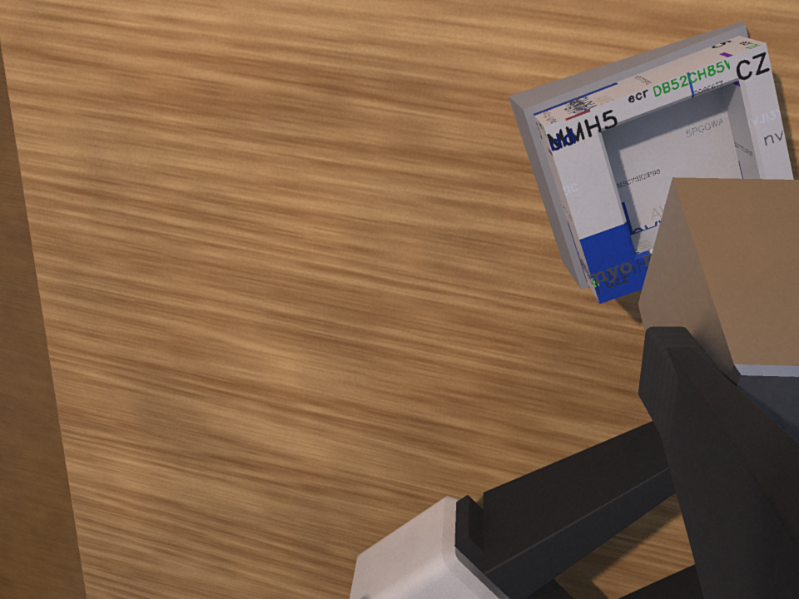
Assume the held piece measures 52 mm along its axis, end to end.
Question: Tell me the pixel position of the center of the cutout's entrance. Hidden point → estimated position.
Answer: (686,171)

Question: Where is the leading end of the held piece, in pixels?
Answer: (736,243)

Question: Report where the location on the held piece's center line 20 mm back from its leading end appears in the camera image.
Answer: (761,308)

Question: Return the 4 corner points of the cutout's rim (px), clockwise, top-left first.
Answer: (601,132), (740,80), (768,209), (637,255)

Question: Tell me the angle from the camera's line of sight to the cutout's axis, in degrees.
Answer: 24

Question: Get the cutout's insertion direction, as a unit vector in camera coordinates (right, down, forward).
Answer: [-0.01, -0.39, 0.92]

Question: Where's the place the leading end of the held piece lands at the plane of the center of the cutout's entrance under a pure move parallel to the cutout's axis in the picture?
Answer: (670,185)

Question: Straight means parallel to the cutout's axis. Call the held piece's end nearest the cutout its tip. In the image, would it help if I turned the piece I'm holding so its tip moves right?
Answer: No

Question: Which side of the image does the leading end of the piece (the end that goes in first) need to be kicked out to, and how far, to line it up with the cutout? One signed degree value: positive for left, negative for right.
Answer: 3°

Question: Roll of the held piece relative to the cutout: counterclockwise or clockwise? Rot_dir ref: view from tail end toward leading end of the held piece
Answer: clockwise

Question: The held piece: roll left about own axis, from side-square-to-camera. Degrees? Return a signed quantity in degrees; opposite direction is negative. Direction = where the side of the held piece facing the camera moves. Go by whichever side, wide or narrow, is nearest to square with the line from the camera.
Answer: -30

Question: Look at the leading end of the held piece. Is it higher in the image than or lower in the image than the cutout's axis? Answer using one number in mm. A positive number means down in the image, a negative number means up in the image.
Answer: 3.7

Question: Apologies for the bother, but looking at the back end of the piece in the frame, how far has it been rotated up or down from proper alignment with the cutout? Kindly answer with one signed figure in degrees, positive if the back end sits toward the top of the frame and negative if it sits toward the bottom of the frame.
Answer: -21°

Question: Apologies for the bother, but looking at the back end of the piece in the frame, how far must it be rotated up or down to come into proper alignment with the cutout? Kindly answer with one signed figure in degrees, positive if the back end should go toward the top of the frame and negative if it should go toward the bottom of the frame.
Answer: +21°
